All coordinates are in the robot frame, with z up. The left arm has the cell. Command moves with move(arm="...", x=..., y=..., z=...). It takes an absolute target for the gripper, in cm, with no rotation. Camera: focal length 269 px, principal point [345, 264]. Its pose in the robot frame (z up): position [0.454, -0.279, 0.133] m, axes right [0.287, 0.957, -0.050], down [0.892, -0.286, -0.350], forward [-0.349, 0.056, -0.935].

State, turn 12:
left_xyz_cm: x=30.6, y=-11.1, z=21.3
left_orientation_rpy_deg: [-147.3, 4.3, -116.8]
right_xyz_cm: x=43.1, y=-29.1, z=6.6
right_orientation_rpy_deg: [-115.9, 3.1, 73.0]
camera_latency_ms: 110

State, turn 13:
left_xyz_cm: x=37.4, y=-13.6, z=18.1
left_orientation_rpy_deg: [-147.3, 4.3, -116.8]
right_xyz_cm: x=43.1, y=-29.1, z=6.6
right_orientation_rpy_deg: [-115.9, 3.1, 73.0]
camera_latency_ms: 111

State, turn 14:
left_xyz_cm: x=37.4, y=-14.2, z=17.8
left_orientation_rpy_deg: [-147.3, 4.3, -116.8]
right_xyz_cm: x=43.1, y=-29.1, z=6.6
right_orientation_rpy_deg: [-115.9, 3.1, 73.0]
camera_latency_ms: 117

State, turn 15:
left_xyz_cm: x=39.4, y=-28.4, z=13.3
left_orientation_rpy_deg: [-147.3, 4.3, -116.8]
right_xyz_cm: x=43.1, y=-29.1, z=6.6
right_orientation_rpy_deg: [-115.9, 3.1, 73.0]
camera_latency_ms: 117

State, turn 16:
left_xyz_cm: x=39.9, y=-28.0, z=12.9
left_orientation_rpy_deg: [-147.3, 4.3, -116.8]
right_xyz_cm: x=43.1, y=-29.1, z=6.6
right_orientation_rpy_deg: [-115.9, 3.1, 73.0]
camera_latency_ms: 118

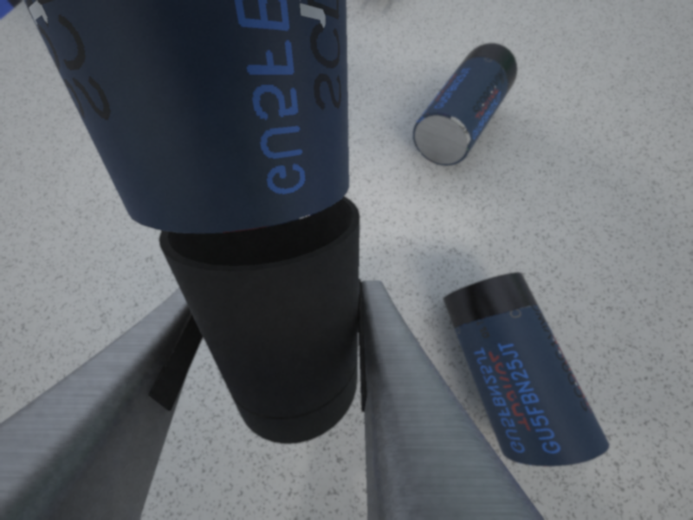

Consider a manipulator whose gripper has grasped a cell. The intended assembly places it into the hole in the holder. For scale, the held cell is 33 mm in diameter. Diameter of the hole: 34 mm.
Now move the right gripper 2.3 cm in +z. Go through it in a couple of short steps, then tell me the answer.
Now at x=43.1, y=-29.1, z=6.6
Move by x=0.0, y=0.0, z=2.3
x: 43.1 + 0.0 = 43.1
y: -29.1 + 0.0 = -29.1
z: 6.6 + 2.3 = 8.9
Answer: move(arm="right", x=43.1, y=-29.1, z=8.9)
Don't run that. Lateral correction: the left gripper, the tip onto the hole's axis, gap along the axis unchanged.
move(arm="left", x=39.5, y=-27.9, z=12.6)
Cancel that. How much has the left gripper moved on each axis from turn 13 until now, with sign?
x=2.5, y=-14.4, z=-5.2
